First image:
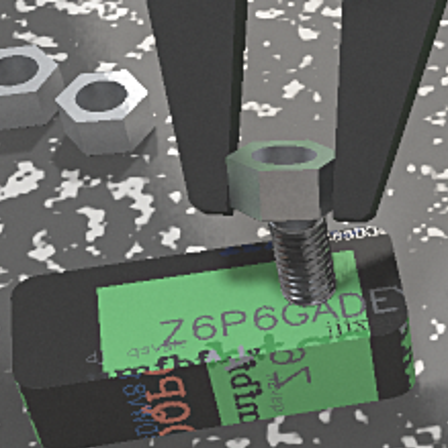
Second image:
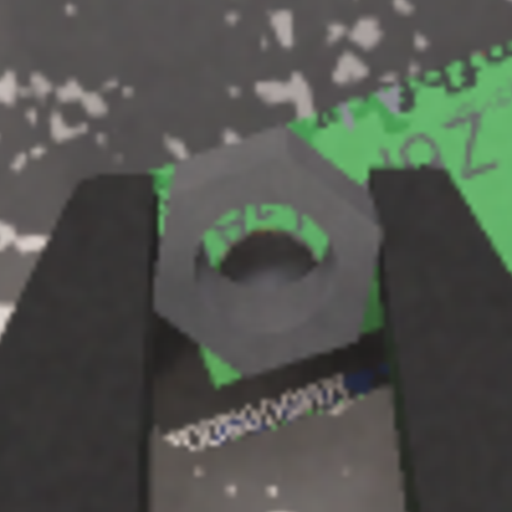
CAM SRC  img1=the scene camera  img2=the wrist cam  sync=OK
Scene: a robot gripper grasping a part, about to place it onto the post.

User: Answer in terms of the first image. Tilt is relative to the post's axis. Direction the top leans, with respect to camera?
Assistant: Away from the camera.
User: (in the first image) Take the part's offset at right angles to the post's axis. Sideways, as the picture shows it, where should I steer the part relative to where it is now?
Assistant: Further right
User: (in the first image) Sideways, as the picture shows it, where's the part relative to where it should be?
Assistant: Too far left
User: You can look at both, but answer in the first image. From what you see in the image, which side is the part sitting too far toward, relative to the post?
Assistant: The left
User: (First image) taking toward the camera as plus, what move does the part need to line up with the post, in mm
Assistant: -5.3 mm
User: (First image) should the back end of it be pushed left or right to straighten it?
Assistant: left
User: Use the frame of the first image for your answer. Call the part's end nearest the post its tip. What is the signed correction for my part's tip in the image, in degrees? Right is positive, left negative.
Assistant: 7°
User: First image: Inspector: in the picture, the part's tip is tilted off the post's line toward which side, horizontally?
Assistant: Left
